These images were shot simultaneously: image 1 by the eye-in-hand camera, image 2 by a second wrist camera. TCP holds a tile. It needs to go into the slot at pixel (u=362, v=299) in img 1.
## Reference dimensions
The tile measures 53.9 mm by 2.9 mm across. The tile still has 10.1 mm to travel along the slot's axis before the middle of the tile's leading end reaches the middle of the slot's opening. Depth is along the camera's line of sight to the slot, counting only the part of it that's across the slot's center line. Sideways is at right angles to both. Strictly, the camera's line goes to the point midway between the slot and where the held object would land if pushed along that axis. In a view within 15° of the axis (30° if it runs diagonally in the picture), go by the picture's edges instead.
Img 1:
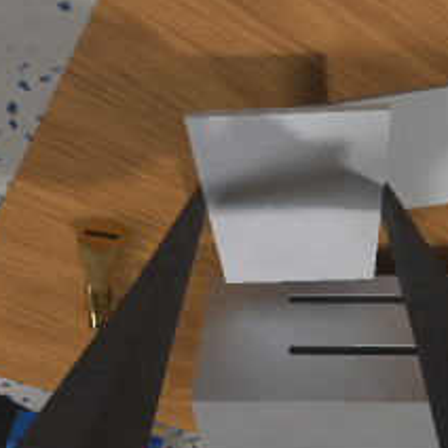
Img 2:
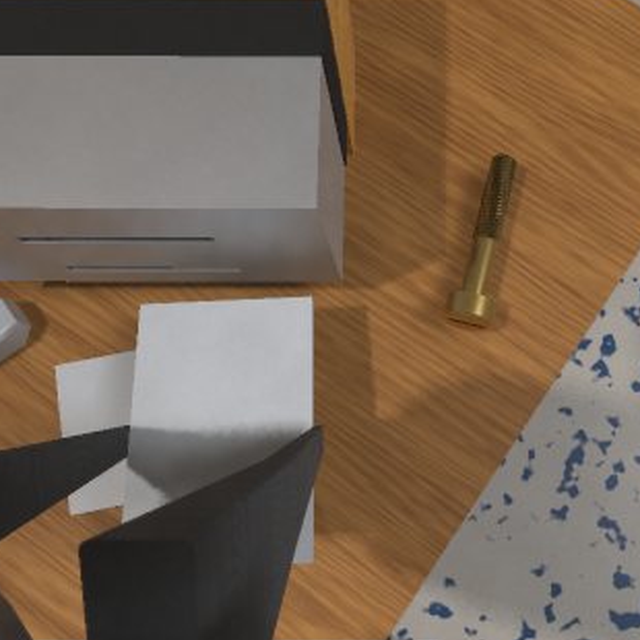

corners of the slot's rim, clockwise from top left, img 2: (63, 266), (237, 267), (240, 271), (69, 270)
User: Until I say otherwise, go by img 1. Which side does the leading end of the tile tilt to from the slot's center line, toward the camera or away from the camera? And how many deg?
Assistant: away, 6 degrees
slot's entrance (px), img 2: (152, 269)
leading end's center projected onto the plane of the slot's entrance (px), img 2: (229, 271)
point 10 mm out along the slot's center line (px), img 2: (150, 299)
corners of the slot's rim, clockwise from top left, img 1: (289, 295), (433, 296), (435, 303), (289, 302)
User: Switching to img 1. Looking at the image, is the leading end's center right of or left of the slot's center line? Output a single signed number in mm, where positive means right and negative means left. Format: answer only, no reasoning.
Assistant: -23.6
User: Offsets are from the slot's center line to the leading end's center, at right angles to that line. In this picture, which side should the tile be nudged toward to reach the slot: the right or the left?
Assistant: It should be nudged toward the right.
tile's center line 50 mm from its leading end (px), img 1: (292, 187)
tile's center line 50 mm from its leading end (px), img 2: (221, 458)
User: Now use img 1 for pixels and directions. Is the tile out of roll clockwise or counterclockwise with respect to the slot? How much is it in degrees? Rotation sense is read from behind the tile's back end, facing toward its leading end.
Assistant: 0 degrees
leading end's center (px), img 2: (227, 301)
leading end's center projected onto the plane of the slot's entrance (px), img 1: (299, 294)
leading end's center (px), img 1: (299, 277)
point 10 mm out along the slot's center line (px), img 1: (364, 282)
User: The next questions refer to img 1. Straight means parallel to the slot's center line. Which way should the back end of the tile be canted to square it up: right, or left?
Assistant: It should be canted right.
